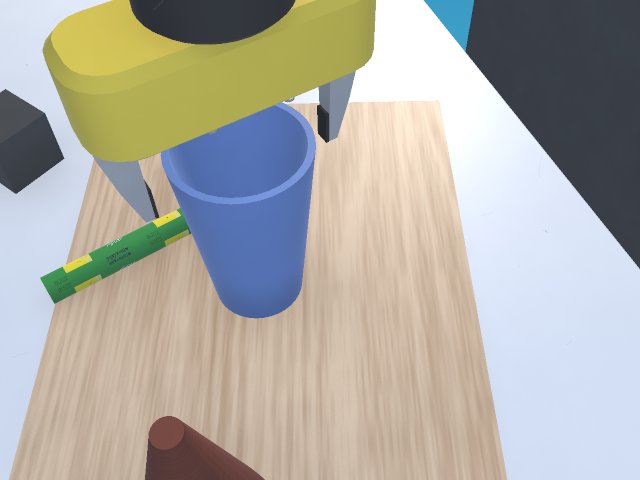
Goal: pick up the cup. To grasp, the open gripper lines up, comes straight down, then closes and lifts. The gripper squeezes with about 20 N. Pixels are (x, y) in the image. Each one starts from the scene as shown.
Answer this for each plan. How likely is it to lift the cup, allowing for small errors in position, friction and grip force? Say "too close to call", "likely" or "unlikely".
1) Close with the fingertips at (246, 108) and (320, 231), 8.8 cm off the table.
too close to call
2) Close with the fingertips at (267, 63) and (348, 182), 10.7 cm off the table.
unlikely
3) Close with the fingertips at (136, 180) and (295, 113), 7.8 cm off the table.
unlikely
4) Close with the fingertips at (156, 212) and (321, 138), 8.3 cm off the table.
likely
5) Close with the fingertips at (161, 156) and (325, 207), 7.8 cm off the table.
likely
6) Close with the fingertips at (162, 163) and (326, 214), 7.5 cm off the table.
likely
